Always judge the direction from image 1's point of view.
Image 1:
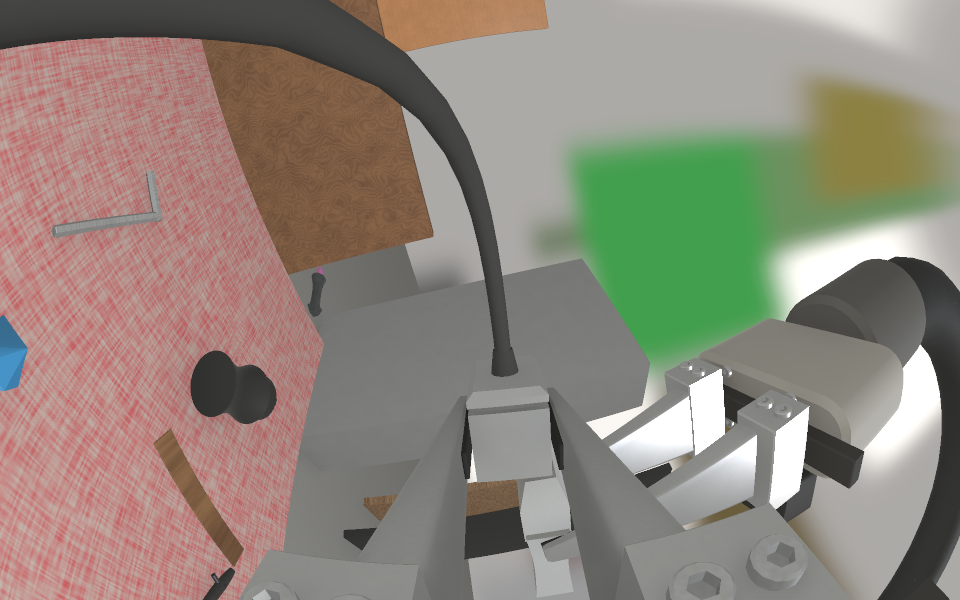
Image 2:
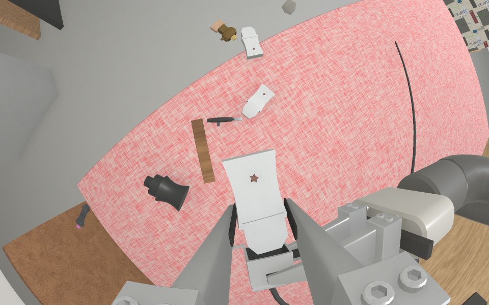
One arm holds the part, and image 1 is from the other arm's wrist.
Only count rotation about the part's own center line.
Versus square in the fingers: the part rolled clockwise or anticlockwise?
Clockwise
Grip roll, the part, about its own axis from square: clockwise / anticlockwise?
Clockwise
